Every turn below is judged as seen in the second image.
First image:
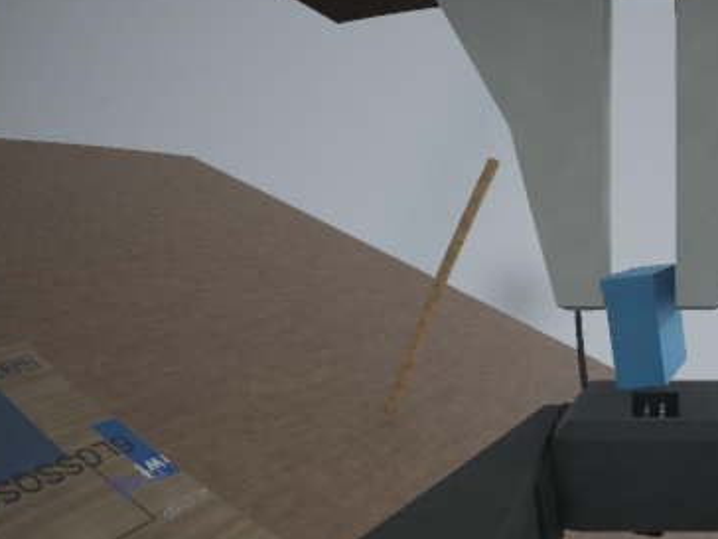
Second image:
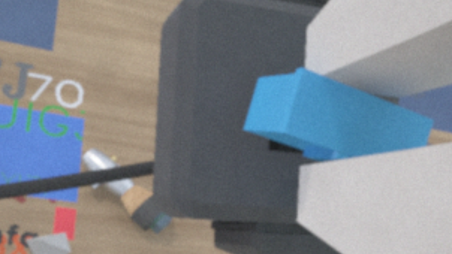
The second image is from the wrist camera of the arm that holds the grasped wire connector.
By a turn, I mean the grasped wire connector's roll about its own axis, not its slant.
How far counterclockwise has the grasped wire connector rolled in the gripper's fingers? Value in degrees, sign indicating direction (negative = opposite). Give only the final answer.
-12
